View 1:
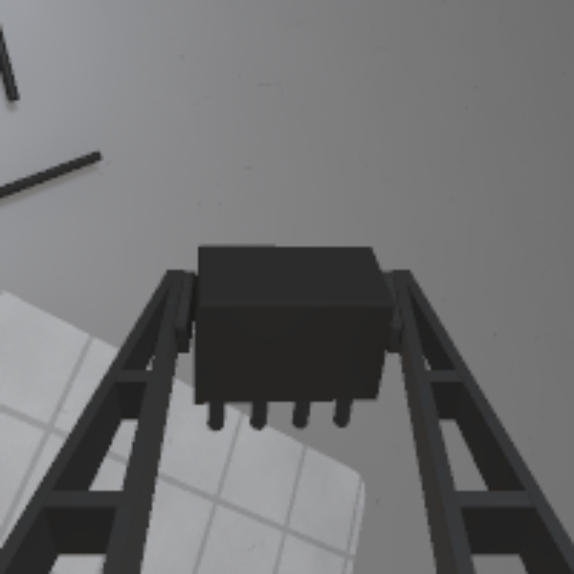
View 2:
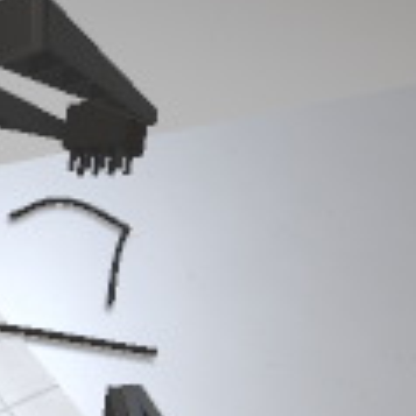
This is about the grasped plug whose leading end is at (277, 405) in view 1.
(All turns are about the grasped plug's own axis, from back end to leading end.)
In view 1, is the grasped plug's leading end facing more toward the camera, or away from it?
Away
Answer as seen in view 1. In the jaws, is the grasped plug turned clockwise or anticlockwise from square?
Anticlockwise
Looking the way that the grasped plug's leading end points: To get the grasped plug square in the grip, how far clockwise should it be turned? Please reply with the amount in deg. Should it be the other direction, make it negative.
7
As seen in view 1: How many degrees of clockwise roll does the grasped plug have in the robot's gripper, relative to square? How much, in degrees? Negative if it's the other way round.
-7
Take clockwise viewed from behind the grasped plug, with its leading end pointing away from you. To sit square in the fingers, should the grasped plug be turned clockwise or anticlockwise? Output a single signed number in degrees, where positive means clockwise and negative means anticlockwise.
7
